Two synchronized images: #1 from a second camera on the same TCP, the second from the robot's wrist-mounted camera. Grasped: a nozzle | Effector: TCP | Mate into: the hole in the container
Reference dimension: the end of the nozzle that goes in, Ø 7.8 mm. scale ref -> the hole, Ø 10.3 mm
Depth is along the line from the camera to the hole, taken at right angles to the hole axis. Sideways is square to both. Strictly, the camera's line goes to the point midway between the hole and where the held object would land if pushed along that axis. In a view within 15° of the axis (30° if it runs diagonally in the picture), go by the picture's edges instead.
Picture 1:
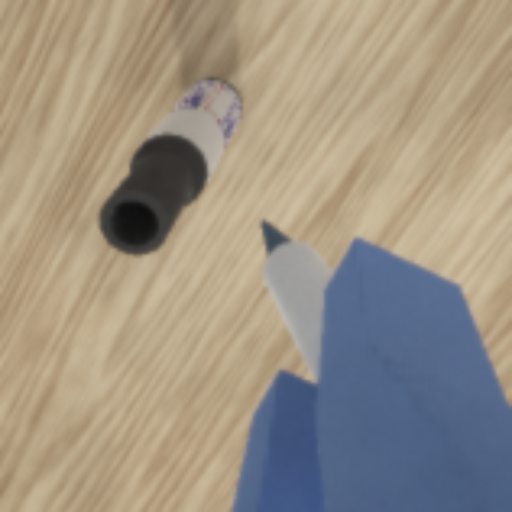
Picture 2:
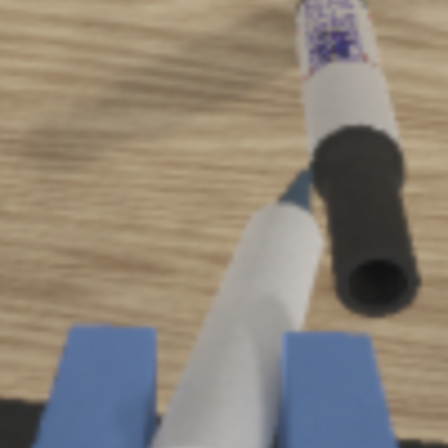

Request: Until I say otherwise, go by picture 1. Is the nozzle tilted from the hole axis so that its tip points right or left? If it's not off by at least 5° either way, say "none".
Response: Left

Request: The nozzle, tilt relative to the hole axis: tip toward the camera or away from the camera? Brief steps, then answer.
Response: Tip at (264, 223)
30 mm back along its center line: (297, 277)
If it were straight, that would be at (246, 289)
The difference has a component of 28.9 px toward the camera
At about 5.25 px/mm, that's 28.9 / 5.25 = 5.5 mm
Its tail end leans asin(5.5 / 30) = 11° that way, so its tip points away from the camera
Answer: Away

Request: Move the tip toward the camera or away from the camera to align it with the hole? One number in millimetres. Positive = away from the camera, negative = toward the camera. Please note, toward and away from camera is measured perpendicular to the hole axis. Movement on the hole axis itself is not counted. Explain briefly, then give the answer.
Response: Picture 1: tip at (264, 223), hole at (134, 223)
Picture 2: tip at (306, 171), hole at (377, 283)
Let g be the gap along the axis, d the offset away from picture 1's camera, and s the offset to the right in picture 1
s ≈ 24.0 mm
In picture 1 it looks -14.2 mm out along the axis: 0.45 g + 0.88 d - 0.14 s = -14.2
In picture 2 it looks -18.6 mm out along the axis: 0.65 g + 0.16 d - 0.74 s = -18.6
Solving: g = 2.0 mm, d = -13.3 mm
Answer: 13.3
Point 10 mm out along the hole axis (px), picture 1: (121, 242)
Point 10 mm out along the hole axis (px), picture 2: (384, 325)
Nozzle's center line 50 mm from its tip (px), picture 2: (254, 322)
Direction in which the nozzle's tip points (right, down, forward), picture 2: [0.19, -0.16, 0.97]
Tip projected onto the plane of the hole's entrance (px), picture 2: (305, 163)
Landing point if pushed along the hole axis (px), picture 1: (265, 219)

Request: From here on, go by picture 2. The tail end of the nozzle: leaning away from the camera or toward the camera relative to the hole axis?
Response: Toward

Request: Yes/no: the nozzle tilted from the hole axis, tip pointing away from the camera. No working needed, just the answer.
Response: Yes
